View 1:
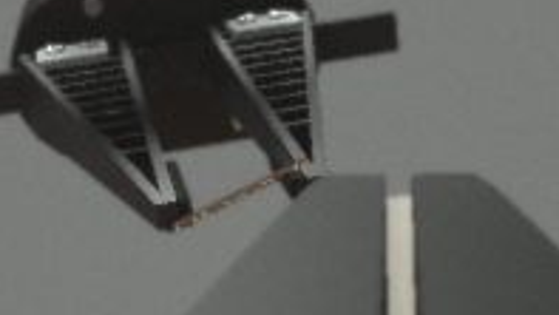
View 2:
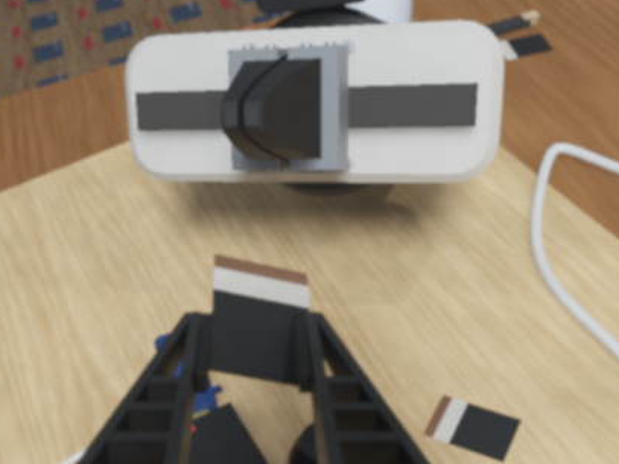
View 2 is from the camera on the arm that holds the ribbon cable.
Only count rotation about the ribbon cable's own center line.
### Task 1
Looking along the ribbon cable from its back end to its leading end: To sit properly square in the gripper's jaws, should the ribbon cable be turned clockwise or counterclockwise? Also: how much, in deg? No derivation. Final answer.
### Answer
17° counterclockwise
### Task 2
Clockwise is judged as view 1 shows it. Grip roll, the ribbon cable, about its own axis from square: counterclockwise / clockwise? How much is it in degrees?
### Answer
17° counterclockwise
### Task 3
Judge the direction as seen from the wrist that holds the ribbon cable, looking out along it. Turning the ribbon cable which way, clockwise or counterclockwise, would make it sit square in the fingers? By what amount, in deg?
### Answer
17° counterclockwise
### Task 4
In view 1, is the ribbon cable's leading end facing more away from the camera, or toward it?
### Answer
toward
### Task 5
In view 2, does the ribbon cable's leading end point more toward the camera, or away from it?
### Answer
away
